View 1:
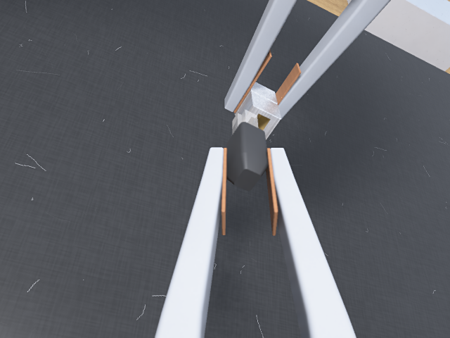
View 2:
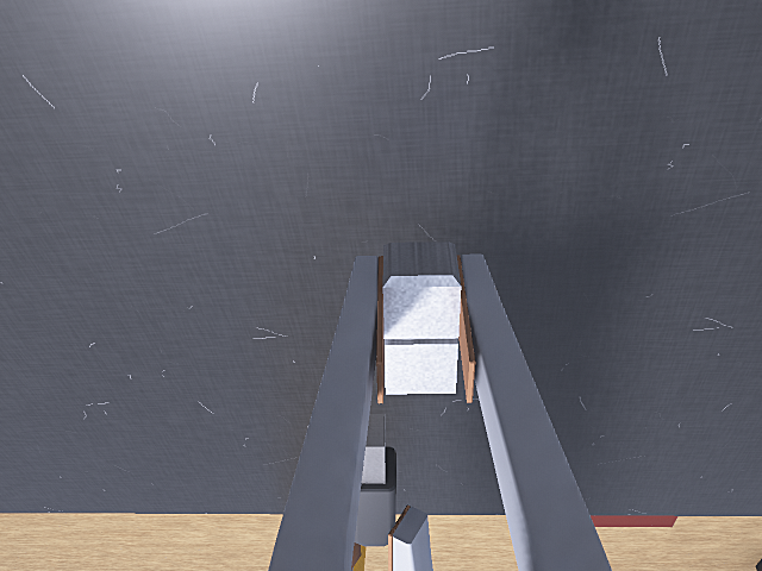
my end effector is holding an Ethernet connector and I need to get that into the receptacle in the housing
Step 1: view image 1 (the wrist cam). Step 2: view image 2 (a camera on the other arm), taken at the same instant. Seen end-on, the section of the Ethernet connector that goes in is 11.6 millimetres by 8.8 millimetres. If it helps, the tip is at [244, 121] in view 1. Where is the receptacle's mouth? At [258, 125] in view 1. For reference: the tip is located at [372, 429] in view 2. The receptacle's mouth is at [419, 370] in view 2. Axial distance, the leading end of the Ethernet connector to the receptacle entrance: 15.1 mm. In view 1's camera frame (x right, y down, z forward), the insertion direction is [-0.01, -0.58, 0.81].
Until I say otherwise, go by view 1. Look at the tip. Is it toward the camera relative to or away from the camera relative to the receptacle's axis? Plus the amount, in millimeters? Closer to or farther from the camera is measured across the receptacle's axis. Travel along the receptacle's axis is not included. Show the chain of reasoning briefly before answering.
View 1: tip at [244, 121], receptacle at [258, 125]
View 2: tip at [372, 429], receptacle at [419, 370]
Let g be the gap along the axis, d the offset away from view 1's camera, and s the offset to the right in view 1
s ≈ -6.4 mm
In view 1 it looks -2.9 mm out along the axis: 0.5 g + 0.86 d + 0.02 s = -2.9
In view 2 it looks 15.5 mm out along the axis: 0.75 g - 0.55 d + 0.38 s = 15.5
Solving: g = 15.1 mm, d = -12.0 mm
So: 12.0 mm toward
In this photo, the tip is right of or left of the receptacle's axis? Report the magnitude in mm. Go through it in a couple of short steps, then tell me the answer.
Tip at [244, 121], receptacle at [258, 125]
Gap along the axis ≈ 15.1 mm
Pushed straight in, it lands at [243, 106]
Its miss has a component of 12.5 px left
Scale that way ≈ 1.96 px/mm
Offset = 12.5 / 1.96 = 6.4 mm
So: 6.4 mm left
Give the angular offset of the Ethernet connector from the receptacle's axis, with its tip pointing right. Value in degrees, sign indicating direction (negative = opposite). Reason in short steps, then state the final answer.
Tip at [244, 121]
30 mm back along its center line: [246, 158]
If it were straight, that would be at [248, 157]
The difference has a component of 2.2 px left
At about 2.39 px/mm, that's 2.2 / 2.39 = 0.9 mm
Its tail end leans asin(0.9 / 30) = 2° that way, so its tip points right
So: 2
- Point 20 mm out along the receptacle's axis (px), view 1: [261, 146]
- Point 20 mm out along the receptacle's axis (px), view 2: [418, 426]
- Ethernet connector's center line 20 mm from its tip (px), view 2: [373, 478]
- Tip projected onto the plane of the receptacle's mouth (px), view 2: [370, 386]
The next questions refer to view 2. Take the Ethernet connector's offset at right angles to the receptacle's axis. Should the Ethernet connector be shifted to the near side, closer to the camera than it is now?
No
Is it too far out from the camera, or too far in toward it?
Too far in toward the camera, 5.7 mm.
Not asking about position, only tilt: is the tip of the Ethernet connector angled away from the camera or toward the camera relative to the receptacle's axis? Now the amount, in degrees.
2° toward
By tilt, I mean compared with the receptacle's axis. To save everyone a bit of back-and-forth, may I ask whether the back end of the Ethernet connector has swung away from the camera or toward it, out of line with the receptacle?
Away
